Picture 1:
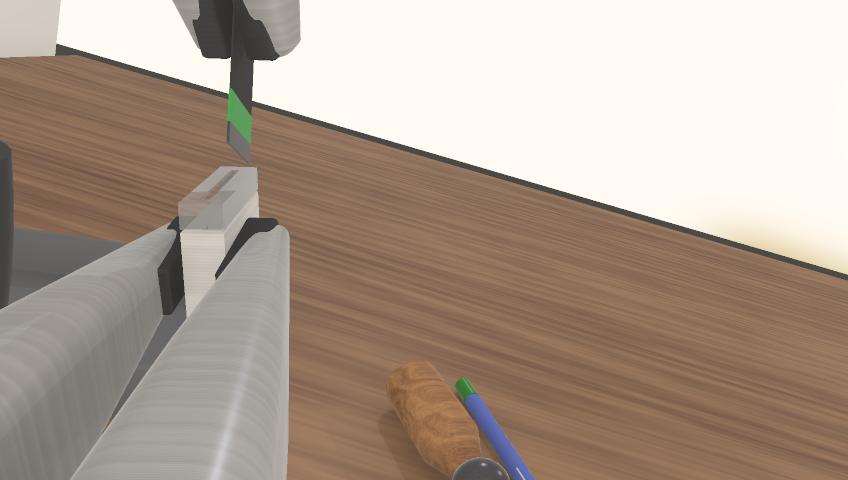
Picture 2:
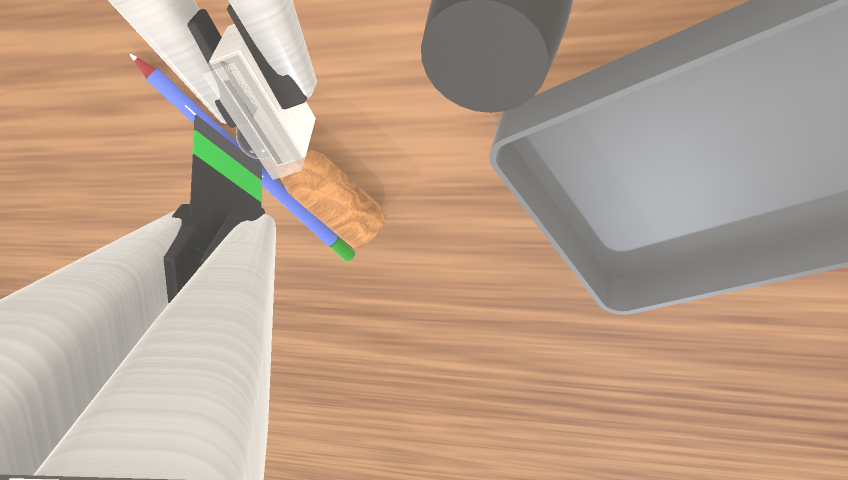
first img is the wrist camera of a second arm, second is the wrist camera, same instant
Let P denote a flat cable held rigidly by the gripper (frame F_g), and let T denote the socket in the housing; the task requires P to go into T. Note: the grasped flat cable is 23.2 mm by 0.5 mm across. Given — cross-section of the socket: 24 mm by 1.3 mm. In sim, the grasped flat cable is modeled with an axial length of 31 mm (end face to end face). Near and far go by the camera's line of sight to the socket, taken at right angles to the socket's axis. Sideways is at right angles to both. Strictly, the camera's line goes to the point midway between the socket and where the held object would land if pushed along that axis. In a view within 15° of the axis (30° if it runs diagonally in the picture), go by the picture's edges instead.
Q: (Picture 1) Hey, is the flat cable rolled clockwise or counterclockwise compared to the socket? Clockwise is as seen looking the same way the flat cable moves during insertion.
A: Counterclockwise
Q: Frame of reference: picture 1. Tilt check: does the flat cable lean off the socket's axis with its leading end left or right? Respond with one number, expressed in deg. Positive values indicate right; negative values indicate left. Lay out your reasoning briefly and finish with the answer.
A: Leading end at [239, 153]
20 mm back along its center line: [243, 54]
If it were straight, that would be at [233, 49]
The difference has a component of 10.1 px right
At about 5.31 px/mm, that's 10.1 / 5.31 = 1.9 mm
Its rear end leans asin(1.9 / 20) = 5° that way, so its leading end points left
So: -5
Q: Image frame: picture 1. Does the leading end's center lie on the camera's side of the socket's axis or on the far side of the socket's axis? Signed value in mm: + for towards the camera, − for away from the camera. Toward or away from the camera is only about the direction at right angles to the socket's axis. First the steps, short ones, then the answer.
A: Picture 1: leading end at [239, 153], socket at [221, 183]
Picture 2: leading end at [230, 142], socket at [254, 124]
Let g be the gap along the axis, d the offset away from picture 1's camera, and s the offset to the right in picture 1
s ≈ 3.7 mm
In picture 1 it looks 5.7 mm out along the axis: 0.97 g + 0.24 d = 5.7
In picture 2 it looks -3.6 mm across the axis (right is positive): 0.88 d - 0.48 s = -3.6
Solving: g = 6.4 mm, d = -2.1 mm
So: 2.1
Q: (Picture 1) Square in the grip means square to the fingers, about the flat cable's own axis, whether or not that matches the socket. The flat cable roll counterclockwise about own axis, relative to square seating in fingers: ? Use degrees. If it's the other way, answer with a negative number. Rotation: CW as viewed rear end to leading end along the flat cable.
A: 27
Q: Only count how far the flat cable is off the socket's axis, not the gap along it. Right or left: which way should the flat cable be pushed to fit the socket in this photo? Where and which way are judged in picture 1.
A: It should be pushed to the left.
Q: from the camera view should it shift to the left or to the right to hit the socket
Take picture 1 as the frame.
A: to the left
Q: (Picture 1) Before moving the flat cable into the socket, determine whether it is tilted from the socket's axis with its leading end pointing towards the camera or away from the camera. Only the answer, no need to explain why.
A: Towards
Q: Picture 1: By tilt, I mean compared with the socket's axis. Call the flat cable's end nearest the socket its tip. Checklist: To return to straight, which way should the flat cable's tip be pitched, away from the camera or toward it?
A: The tip should be pitched 21° away from the camera.
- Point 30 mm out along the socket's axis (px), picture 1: [212, 28]
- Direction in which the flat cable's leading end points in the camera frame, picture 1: [-0.03, 1.00, -0.06]
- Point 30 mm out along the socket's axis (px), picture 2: [223, 208]
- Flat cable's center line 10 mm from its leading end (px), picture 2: [229, 179]
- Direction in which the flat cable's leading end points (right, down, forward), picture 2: [-0.10, -0.88, 0.46]
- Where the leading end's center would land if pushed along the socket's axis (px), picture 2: [236, 126]
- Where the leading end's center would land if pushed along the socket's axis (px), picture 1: [240, 185]
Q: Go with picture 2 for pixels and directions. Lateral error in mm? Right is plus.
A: -3.6 mm
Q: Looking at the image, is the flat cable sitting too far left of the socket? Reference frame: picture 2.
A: Yes
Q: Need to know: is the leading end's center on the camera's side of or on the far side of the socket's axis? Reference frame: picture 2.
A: Far side
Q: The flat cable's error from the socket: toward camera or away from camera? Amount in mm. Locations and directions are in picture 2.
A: Away from camera, 2.3 mm.
